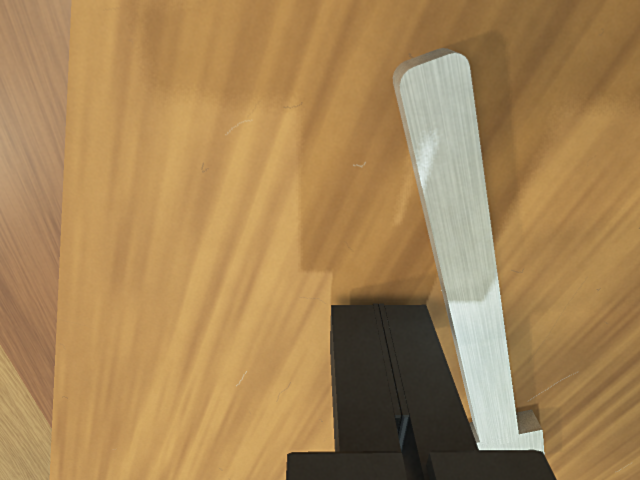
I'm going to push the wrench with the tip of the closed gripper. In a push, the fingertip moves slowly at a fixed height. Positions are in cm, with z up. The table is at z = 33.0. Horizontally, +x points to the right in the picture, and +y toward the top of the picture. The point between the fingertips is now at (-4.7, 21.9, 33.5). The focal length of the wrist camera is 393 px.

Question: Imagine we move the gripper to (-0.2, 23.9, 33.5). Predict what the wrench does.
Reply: It slides, and turns clockwise by about 25° (seen from above).
